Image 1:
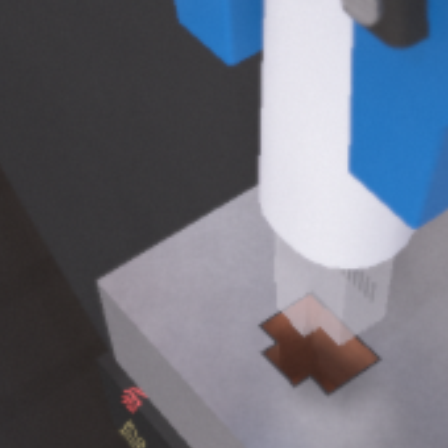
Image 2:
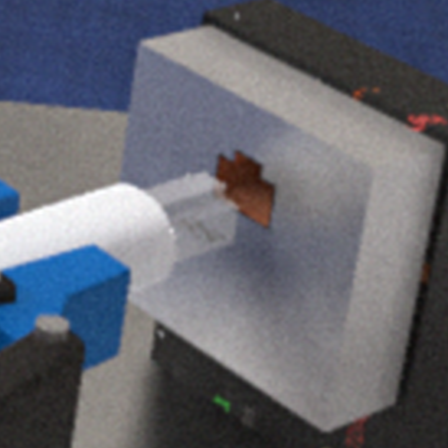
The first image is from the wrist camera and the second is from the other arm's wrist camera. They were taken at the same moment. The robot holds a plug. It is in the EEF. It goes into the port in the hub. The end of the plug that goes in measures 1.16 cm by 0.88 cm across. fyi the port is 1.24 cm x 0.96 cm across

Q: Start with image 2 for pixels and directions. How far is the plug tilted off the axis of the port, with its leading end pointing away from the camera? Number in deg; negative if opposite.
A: -4
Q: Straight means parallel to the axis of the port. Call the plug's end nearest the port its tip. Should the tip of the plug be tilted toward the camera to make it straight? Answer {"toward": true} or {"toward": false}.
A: {"toward": false}
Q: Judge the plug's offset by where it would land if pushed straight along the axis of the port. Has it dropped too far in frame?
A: Yes
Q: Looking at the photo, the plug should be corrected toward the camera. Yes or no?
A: Yes
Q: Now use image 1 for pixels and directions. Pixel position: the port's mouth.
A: (319, 342)
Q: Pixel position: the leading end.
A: (328, 299)
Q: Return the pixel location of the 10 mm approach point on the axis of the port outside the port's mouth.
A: (318, 289)
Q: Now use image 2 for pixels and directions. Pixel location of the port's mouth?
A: (243, 191)
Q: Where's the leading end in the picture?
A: (212, 208)
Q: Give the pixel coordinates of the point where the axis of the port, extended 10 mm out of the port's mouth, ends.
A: (200, 204)
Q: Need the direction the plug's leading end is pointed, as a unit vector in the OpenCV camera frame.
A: [0.81, -0.16, 0.56]
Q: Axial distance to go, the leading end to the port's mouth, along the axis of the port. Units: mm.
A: 6.9 mm
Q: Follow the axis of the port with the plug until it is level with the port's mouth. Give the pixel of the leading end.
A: (242, 199)
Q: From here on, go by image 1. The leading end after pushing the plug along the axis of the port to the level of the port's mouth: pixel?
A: (329, 335)
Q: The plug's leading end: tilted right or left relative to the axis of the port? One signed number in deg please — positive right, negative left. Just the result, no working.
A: -4
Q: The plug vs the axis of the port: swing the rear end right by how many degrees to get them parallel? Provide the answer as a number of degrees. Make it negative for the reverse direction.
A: -4
